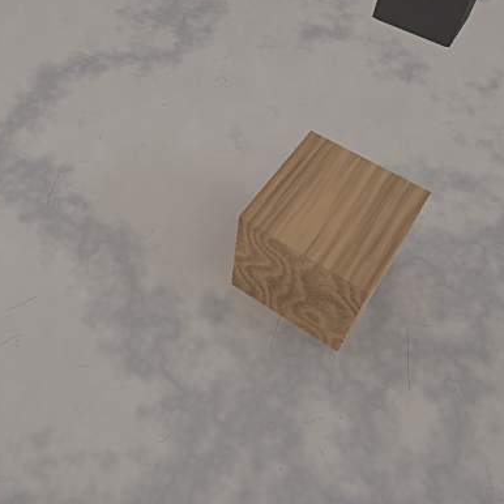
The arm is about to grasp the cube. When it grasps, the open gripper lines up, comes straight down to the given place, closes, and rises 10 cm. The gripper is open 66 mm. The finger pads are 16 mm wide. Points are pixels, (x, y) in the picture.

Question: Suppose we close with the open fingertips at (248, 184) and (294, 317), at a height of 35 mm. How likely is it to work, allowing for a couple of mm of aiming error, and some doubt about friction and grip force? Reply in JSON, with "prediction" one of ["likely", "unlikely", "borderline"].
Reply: {"prediction": "unlikely"}
